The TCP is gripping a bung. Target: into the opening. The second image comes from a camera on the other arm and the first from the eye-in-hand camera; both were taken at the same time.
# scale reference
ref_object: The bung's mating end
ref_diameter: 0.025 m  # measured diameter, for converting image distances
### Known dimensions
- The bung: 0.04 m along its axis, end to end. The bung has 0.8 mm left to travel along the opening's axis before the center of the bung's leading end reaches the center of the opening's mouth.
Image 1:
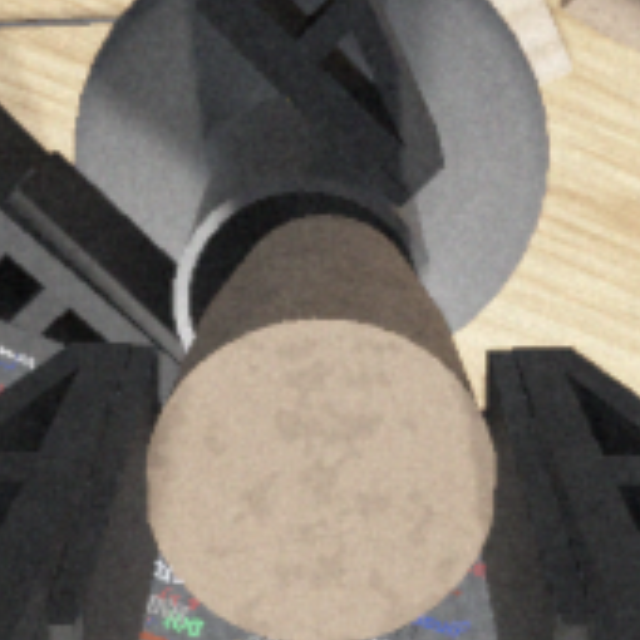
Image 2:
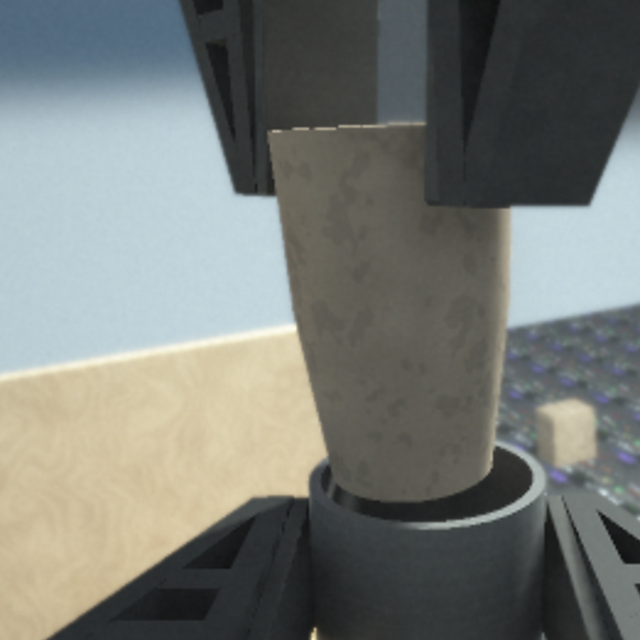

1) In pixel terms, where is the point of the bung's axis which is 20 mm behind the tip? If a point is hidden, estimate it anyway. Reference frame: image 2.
(402, 304)

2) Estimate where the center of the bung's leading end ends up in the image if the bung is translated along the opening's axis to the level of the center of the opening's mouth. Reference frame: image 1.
(325, 299)

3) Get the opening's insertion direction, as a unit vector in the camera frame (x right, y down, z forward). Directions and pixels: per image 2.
[0.01, 0.98, 0.21]

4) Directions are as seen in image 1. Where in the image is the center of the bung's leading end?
(325, 302)

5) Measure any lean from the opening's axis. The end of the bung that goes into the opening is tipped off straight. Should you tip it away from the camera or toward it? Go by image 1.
toward

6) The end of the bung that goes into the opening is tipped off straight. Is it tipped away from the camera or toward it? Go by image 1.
away

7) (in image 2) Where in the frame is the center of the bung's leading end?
(412, 463)

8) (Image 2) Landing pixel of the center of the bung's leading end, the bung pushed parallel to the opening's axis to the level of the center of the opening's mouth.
(412, 469)

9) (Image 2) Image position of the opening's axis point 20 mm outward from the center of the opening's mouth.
(425, 311)

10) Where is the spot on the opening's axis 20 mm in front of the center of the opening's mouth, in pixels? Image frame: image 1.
(299, 388)

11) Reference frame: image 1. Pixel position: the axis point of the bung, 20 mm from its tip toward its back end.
(323, 377)

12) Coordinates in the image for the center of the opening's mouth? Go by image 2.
(427, 473)

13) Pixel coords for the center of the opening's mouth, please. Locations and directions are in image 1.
(304, 302)

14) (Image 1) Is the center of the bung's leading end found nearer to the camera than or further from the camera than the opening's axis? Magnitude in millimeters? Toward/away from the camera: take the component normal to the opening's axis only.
nearer, 0.4 mm

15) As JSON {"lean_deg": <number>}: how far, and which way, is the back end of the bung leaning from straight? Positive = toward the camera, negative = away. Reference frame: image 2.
{"lean_deg": 3}

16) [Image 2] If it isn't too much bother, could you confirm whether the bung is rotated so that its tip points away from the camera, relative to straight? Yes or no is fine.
Yes
